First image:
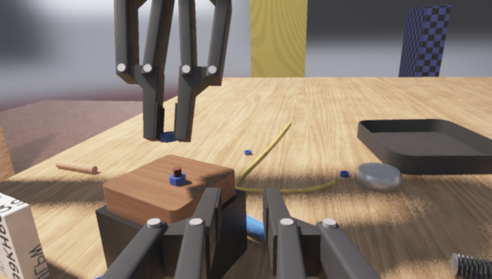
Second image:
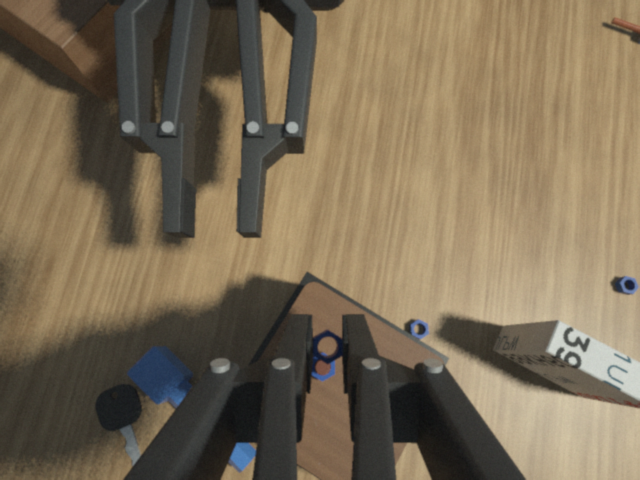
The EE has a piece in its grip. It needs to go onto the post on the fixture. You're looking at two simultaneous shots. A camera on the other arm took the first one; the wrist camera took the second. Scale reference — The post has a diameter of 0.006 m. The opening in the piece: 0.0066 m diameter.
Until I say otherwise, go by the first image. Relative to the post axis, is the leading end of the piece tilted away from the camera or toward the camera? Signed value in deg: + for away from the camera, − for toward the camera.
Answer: -7
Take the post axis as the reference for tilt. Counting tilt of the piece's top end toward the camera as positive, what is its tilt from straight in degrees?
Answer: -7°
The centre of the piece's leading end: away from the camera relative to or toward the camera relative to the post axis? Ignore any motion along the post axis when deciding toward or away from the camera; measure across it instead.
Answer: Toward
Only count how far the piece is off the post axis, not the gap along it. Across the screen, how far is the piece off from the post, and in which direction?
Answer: 2.5 mm to the left
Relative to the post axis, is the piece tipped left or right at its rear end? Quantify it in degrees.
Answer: 1° left
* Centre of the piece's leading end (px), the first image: (169, 141)
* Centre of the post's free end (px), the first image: (176, 168)
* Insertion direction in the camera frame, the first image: [0.03, 0.95, 0.32]
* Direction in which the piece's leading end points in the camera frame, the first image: [0.08, 0.97, 0.22]
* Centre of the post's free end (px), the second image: (323, 367)
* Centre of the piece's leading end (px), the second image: (326, 345)
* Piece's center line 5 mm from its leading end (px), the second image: (328, 347)
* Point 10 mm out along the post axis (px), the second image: (324, 368)
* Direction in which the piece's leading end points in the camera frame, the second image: [-0.09, 0.11, 0.99]
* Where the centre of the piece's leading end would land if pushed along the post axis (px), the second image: (324, 345)
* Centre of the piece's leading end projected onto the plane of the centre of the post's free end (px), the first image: (173, 173)
